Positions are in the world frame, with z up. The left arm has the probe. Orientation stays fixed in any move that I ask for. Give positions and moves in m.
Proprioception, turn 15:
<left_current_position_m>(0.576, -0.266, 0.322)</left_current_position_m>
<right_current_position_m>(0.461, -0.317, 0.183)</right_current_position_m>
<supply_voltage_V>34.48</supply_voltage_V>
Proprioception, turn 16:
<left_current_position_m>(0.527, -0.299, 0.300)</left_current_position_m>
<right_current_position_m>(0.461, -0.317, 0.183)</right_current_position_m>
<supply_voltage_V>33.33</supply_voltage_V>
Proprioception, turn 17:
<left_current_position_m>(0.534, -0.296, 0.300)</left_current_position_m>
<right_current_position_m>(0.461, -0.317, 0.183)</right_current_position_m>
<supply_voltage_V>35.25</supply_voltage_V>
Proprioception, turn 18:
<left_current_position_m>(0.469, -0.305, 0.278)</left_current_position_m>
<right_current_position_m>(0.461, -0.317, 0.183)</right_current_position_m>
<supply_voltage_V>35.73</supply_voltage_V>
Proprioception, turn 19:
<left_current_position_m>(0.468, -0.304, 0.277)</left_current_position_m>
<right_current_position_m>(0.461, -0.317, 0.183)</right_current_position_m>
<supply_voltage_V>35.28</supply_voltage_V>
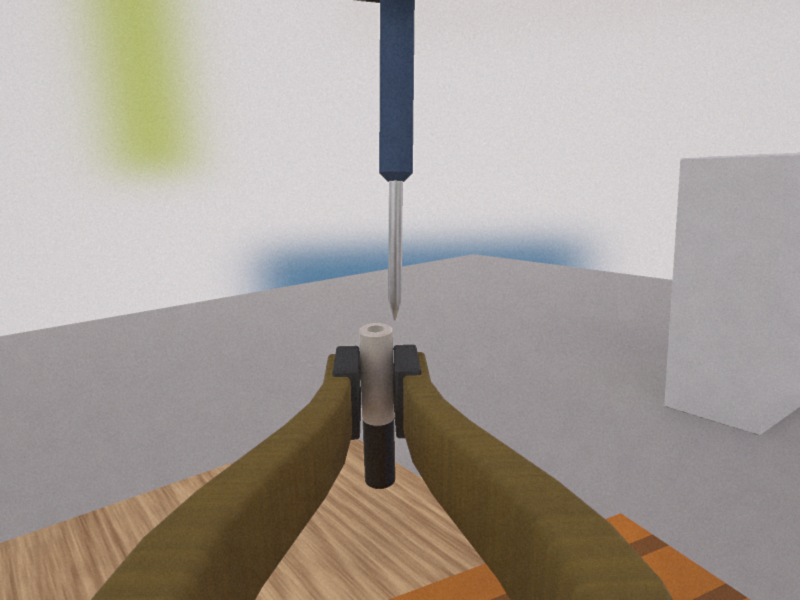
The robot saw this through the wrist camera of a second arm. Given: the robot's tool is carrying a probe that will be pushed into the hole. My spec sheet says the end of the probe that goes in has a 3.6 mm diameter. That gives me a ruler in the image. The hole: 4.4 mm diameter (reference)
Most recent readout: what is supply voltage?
35.28 V
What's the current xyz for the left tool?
(0.468, -0.304, 0.277)
